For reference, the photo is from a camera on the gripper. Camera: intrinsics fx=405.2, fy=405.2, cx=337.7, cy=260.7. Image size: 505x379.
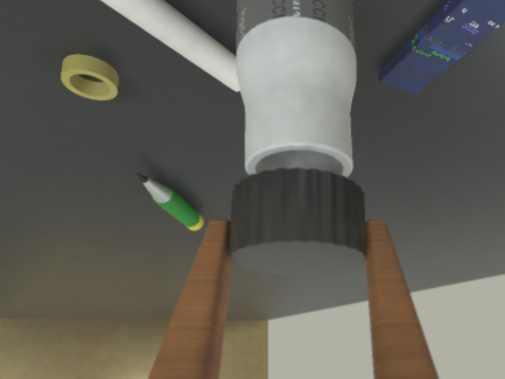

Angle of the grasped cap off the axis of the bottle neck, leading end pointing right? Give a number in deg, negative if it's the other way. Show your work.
Leading end at (299, 197)
10 mm back along its center line: (299, 232)
If it were straight, that would be at (300, 233)
The difference has a component of 1.0 px left
At about 3.76 px/mm, that's 1.0 / 3.76 = 0.3 mm
Its rear end leans asin(0.3 / 10) = 2° that way, so its leading end points right
So: +2

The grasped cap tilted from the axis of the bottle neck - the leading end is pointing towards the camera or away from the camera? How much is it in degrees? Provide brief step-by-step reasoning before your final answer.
Leading end at (299, 197)
10 mm back along its center line: (299, 232)
If it were straight, that would be at (300, 233)
The difference has a component of 0.3 px towards the camera
At about 1.08 px/mm, that's 0.3 / 1.08 = 0.3 mm
Its rear end leans asin(0.3 / 10) = 2° that way, so its leading end points away from the camera
So: 2° away

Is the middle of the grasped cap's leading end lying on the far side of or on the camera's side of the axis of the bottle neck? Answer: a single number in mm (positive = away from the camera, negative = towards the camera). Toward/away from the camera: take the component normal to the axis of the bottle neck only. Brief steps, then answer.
Leading end at (299, 197), bottle neck at (299, 170)
Gap along the axis ≈ 8.5 mm
Pushed straight on, it lands at (298, 169)
Its miss has a component of 1.9 px towards the camera
Scale that way ≈ 1.57 px/mm
Offset = 1.9 / 1.57 = 1.2 mm
So: -1.2
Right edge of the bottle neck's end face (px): (350, 170)
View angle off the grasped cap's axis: 67°
